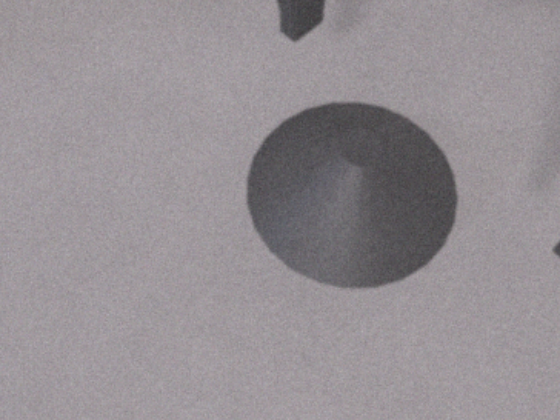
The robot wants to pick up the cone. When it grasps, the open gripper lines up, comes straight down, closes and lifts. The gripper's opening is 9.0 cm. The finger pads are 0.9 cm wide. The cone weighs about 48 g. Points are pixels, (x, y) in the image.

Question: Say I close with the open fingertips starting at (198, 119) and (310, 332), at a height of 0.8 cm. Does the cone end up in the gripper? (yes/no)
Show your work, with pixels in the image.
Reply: Way in: clear.
Between the pads: nothing. They close 0.5 cm short of it.
Answer: no
